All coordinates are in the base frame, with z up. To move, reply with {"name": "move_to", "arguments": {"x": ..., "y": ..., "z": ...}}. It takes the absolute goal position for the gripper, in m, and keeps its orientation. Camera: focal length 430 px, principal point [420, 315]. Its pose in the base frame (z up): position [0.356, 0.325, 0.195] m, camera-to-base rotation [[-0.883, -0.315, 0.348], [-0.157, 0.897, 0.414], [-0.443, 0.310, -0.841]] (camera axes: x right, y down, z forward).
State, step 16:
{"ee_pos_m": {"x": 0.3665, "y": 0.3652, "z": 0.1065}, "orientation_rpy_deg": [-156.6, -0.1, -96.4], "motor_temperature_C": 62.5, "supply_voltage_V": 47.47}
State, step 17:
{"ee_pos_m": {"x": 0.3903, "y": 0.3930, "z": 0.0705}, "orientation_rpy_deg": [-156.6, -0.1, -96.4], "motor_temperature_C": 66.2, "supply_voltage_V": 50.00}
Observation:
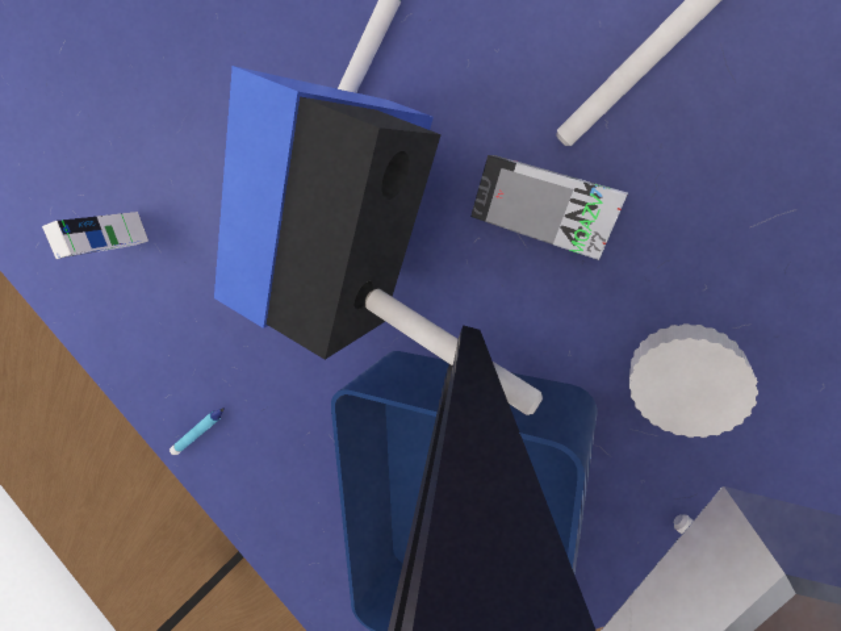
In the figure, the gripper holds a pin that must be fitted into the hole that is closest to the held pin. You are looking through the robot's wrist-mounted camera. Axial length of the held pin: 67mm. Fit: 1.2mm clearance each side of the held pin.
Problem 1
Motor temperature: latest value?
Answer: 66.2 C
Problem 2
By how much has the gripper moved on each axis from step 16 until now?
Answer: {"x": 0.0238, "y": 0.0278, "z": -0.0360}
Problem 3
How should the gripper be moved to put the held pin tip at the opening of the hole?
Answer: {"name": "move_to", "arguments": {"x": 0.3921, "y": 0.3926, "z": 0.0719}}
